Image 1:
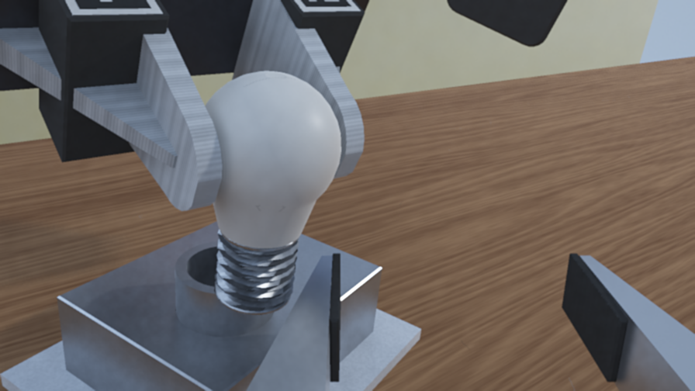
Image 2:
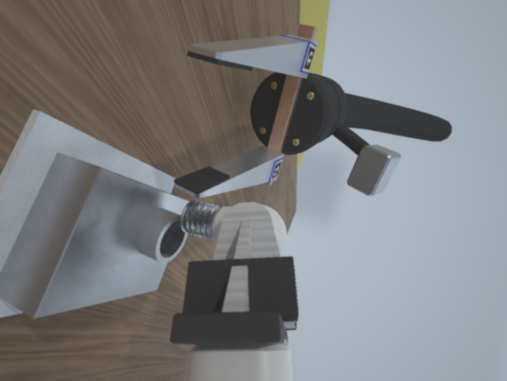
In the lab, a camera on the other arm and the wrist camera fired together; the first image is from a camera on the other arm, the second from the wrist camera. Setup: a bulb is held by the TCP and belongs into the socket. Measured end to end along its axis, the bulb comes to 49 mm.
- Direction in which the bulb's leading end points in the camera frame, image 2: [-0.93, -0.21, 0.29]
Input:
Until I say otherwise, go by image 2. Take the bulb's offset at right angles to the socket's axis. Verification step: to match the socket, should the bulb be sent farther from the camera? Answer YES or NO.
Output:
NO
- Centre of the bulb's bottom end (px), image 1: (253,292)
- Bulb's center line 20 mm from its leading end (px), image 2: (226,226)
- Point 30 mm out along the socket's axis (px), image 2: (229,262)
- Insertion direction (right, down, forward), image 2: [-0.91, -0.28, 0.31]
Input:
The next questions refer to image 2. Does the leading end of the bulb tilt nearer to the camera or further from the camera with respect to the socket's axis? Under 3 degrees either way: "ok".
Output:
ok
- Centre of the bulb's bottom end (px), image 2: (189,215)
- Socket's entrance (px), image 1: (226,265)
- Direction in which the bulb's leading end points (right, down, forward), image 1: [-0.16, 0.87, 0.46]
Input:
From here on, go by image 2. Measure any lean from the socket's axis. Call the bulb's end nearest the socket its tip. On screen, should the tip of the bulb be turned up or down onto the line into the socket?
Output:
up
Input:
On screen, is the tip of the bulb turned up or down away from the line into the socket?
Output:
down
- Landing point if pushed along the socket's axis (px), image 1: (253,294)
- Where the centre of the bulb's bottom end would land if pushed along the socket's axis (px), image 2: (188,215)
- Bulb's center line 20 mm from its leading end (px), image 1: (261,212)
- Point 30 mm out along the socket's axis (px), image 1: (228,144)
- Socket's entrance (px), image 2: (173,239)
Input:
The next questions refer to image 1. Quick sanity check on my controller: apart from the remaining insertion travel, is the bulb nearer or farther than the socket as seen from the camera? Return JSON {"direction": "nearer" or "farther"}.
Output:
{"direction": "nearer"}
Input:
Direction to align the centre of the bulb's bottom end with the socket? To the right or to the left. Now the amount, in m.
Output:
0.0061 m left
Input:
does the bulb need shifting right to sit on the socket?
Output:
no
